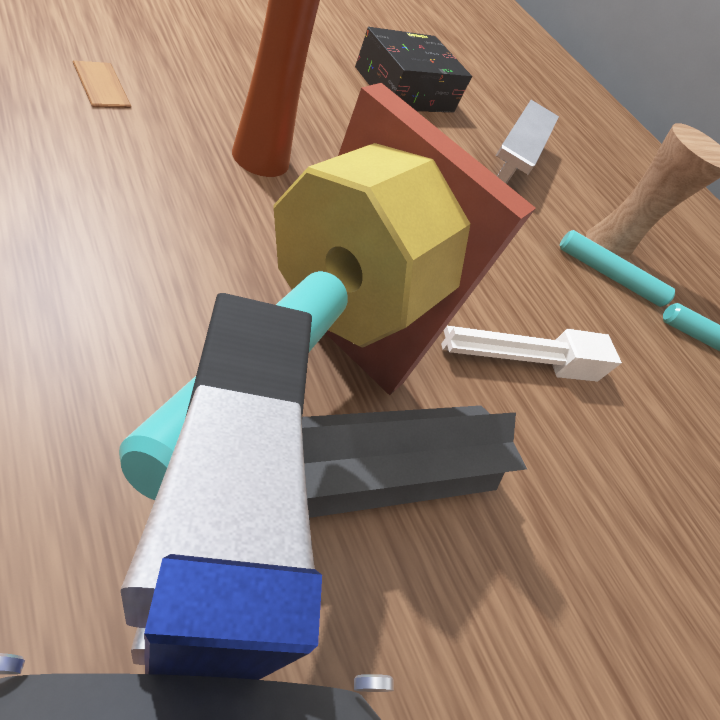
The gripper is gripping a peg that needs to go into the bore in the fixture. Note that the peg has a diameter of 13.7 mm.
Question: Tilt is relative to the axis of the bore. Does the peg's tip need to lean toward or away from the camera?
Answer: It needs to lean toward the camera.

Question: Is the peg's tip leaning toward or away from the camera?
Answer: It's leaning away from the camera.

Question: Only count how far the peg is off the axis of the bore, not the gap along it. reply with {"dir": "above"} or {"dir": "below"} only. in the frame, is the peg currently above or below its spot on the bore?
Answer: {"dir": "below"}

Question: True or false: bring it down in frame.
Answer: False

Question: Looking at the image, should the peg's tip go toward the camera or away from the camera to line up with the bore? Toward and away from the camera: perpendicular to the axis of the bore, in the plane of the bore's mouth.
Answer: Away

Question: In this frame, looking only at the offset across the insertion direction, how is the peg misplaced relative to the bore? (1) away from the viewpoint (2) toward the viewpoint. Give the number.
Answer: 2

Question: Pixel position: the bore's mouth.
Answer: (343, 269)

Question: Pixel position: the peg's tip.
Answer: (326, 292)

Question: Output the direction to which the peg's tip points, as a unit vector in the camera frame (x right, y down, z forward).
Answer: [0.31, -0.49, 0.82]

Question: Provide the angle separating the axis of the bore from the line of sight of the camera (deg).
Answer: 48 deg

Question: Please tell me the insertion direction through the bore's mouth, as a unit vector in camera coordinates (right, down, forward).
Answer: [0.63, -0.48, 0.62]

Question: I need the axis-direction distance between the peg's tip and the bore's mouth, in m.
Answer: 0.0112 m

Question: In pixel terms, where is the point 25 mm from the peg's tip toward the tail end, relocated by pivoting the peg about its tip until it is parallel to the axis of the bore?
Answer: (259, 332)

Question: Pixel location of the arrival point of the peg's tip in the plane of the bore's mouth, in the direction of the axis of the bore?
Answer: (352, 277)
